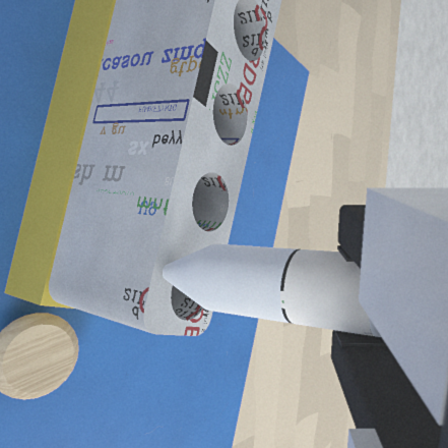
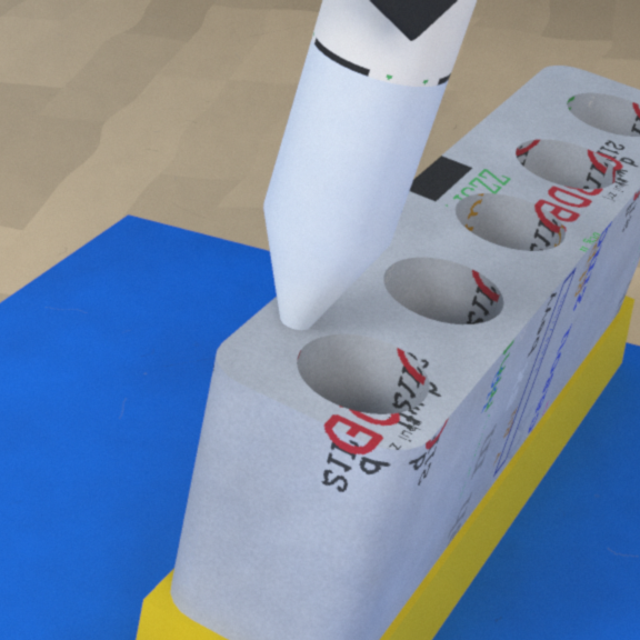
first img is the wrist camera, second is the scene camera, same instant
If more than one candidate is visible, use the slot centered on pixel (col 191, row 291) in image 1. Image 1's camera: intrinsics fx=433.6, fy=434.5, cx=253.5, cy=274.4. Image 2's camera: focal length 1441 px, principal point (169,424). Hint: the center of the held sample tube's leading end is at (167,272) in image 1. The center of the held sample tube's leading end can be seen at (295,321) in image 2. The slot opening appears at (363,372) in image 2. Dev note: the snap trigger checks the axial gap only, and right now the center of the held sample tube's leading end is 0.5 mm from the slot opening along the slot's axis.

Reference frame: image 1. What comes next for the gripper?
Tilt the held sample tube's tail end 5° toward the bottom of the picture and 3° nearer to the camera, pivoting on its tip. Move the held sample tube 5.9 mm toward the bottom of the picture and 19.1 mm further from the camera. Then guide it straight in.
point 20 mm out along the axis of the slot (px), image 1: (226,299)
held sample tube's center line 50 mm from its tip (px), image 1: (273,283)
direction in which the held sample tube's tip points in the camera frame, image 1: [-0.87, -0.09, 0.48]
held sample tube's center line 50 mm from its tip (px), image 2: (366,101)
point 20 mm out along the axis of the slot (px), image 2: (385,289)
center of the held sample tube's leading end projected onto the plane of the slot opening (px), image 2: (295,323)
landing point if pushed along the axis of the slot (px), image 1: (166,271)

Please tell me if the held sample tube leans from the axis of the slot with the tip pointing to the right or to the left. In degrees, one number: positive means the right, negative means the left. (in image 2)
-4

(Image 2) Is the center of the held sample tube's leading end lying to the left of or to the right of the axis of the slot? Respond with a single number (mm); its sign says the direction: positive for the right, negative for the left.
-16.0

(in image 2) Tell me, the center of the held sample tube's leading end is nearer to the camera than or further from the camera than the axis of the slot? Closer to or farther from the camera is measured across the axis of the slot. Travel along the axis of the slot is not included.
further

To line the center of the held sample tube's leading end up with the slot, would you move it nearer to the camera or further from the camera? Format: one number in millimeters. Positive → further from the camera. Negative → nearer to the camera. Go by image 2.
-12.0
